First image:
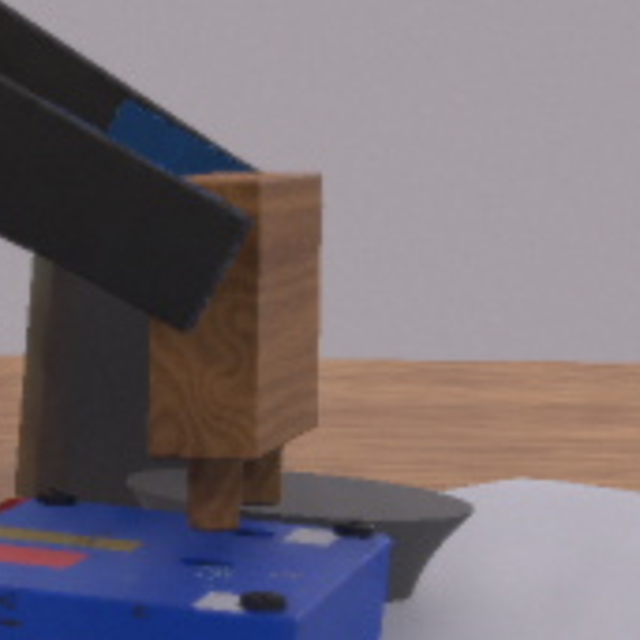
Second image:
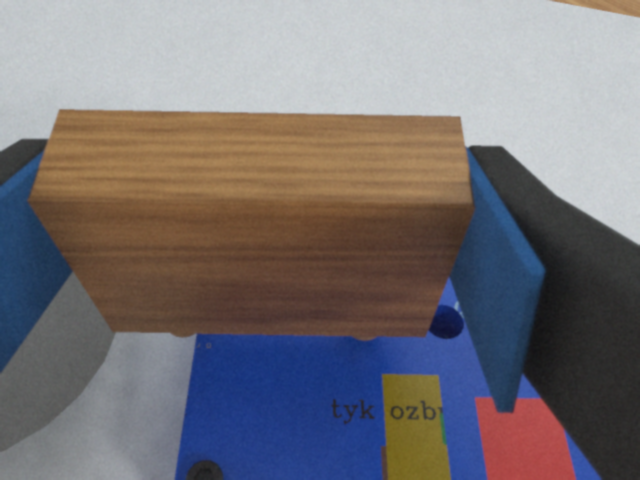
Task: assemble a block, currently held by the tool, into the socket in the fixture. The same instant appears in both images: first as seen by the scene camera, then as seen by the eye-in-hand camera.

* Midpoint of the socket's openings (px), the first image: (228, 547)
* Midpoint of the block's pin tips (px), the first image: (235, 516)
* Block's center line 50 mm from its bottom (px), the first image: (240, 182)
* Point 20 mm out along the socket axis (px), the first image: (241, 412)
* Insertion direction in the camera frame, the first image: [-0.07, 0.96, 0.26]
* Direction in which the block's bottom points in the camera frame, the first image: [0.00, 0.97, 0.23]
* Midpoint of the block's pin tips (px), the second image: (274, 322)
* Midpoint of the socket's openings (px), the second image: (357, 319)
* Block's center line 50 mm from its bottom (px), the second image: (256, 158)
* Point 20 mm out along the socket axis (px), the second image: (365, 263)
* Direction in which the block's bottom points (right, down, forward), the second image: [-0.01, 0.55, 0.83]
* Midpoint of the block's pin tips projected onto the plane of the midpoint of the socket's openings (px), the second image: (275, 328)
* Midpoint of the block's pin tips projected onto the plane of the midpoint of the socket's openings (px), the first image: (233, 531)
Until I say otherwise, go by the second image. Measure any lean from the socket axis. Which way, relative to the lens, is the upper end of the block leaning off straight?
Toward the lens
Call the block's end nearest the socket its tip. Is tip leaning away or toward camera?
away
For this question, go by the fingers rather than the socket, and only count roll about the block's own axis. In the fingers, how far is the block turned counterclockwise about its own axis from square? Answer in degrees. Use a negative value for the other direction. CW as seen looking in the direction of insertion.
0
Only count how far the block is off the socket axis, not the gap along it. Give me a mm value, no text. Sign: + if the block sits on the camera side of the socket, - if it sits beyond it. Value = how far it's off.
2.7
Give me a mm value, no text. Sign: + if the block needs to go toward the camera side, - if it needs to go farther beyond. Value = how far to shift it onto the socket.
-2.7
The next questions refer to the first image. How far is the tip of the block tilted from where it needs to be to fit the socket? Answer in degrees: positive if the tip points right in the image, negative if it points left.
+4°
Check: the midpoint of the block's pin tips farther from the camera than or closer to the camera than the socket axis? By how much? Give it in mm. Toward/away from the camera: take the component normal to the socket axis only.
Farther, 17.1 mm
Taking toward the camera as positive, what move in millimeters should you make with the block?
17.1 mm
